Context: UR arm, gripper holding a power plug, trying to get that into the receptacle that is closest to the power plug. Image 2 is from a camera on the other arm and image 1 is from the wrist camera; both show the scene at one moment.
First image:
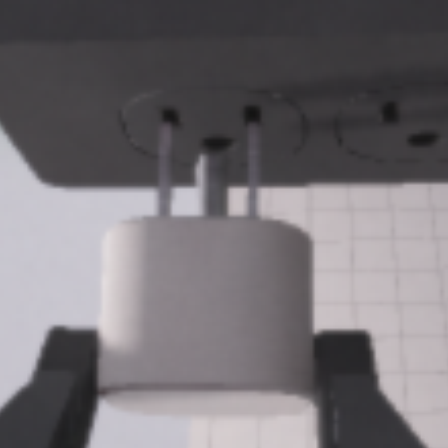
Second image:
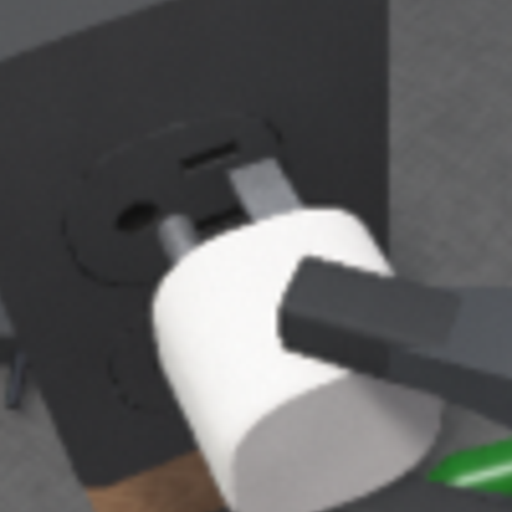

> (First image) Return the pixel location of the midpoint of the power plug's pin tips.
(212, 142)

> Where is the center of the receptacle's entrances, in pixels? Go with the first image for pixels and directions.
(215, 130)

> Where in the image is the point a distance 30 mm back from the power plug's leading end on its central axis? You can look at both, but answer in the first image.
(208, 336)

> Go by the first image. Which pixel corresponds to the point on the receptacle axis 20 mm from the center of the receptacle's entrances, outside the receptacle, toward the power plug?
(212, 252)

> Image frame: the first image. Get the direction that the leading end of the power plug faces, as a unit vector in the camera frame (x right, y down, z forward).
[0.00, -0.90, 0.43]

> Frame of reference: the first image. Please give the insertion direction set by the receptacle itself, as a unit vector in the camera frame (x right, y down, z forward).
[0.00, -0.90, 0.43]

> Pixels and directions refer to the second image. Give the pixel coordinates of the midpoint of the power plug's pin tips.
(215, 212)

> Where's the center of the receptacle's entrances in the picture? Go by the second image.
(179, 203)

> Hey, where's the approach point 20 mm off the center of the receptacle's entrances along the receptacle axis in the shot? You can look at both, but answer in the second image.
(234, 310)

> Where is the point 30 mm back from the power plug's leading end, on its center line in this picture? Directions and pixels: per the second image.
(305, 381)

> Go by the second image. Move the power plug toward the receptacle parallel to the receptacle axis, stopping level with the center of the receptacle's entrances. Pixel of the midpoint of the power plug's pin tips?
(205, 193)

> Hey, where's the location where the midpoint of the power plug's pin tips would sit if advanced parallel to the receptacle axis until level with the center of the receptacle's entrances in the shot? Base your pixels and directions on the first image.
(212, 120)

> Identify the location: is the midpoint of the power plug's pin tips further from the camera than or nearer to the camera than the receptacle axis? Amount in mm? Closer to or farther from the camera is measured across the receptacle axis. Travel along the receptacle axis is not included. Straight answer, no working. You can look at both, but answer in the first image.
Nearer, 3.7 mm

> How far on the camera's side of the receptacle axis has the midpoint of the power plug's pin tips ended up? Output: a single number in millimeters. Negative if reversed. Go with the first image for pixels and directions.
3.7

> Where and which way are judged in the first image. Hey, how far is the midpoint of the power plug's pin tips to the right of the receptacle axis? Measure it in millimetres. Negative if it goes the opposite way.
-0.4

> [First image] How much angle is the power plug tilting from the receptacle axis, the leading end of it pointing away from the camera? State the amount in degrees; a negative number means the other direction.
0

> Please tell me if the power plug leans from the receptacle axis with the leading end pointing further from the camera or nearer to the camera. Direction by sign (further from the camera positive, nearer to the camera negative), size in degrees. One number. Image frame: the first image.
0
